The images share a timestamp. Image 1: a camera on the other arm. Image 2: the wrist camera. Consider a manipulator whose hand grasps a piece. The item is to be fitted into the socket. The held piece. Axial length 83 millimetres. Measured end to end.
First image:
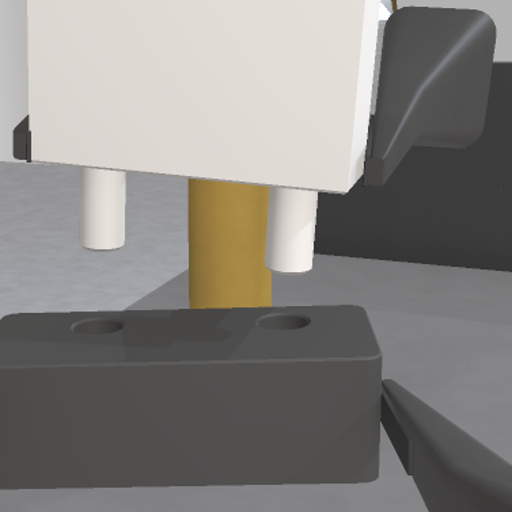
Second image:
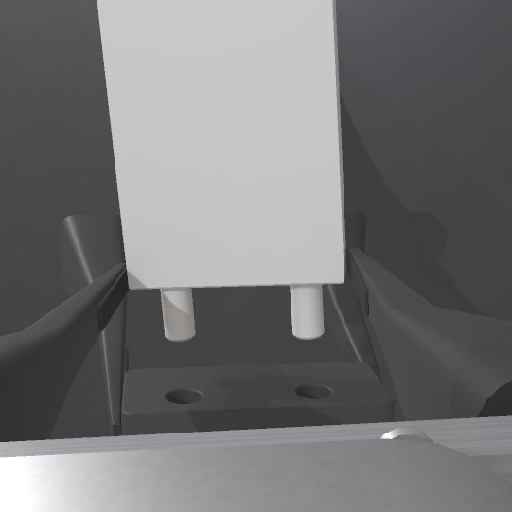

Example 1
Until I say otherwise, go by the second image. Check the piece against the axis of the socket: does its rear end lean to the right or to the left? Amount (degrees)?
Left, 4.4°
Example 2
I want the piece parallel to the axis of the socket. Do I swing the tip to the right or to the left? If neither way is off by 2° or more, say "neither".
Left
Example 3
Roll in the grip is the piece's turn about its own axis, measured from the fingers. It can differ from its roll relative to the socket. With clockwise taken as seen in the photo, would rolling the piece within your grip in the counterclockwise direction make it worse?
No
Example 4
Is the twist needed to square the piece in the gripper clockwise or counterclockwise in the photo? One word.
counterclockwise
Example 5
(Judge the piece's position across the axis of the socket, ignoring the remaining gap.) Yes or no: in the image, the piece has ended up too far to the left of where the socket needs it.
Yes
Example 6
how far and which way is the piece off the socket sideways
1.4 mm left
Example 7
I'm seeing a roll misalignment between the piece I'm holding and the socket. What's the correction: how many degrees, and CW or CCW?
15.3° CCW
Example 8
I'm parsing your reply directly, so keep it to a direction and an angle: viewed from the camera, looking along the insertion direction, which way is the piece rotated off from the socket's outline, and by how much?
clockwise 15.3°
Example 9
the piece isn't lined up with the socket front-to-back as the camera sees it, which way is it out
back, away from the camera
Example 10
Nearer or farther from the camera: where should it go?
nearer
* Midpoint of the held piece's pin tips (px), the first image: [192, 258]
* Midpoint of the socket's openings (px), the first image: [190, 323]
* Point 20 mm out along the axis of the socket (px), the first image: [185, 191]
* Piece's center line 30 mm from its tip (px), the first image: [201, 40]
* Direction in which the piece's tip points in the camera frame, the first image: [-0.04, 0.92, 0.38]
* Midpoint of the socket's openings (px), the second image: [249, 393]
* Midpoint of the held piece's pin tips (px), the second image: [243, 336]
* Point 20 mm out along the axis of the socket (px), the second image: [250, 303]
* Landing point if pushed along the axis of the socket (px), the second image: [243, 385]
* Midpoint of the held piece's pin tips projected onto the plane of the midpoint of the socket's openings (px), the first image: [195, 333]
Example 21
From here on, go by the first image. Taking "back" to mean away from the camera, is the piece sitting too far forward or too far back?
too far forward
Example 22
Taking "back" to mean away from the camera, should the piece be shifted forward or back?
back
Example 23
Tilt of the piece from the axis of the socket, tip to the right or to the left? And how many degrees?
Left, 4.3°
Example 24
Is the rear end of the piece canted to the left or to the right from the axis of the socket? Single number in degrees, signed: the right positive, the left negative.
4.3
